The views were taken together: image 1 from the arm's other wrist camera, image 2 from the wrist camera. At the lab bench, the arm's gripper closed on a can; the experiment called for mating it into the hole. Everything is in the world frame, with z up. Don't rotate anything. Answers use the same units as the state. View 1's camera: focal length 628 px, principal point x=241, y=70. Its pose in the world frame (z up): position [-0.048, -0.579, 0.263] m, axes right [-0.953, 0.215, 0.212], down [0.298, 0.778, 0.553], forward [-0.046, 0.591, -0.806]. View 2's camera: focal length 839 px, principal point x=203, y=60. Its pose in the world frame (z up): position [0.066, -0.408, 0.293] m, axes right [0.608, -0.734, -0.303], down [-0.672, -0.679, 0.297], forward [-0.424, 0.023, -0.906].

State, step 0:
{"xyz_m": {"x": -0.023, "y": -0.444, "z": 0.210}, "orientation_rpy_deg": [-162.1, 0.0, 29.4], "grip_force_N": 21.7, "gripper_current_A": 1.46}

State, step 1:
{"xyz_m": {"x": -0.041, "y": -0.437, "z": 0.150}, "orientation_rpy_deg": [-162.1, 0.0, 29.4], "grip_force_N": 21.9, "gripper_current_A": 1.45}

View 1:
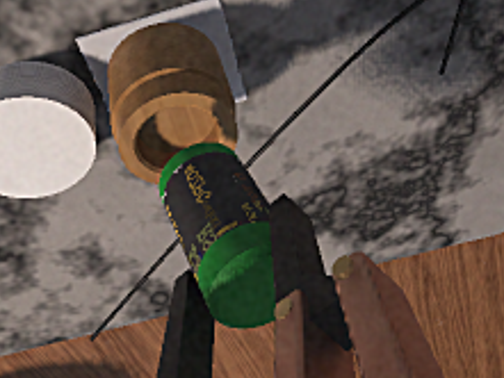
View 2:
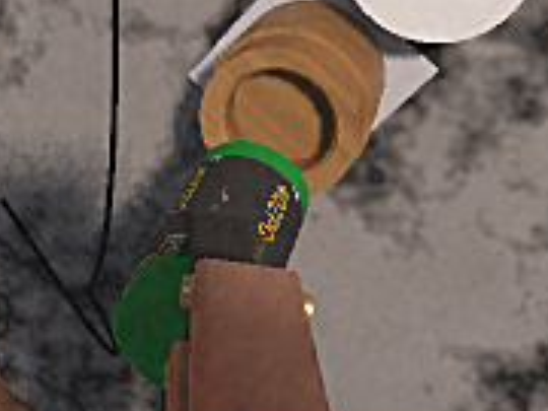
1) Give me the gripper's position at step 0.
{"x": -0.023, "y": -0.444, "z": 0.210}

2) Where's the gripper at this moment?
{"x": -0.041, "y": -0.437, "z": 0.150}

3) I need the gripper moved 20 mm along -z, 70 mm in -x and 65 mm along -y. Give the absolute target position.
{"x": -0.111, "y": -0.502, "z": 0.130}

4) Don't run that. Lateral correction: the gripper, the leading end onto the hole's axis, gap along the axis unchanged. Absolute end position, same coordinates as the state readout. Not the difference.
{"x": -0.036, "y": -0.433, "z": 0.150}
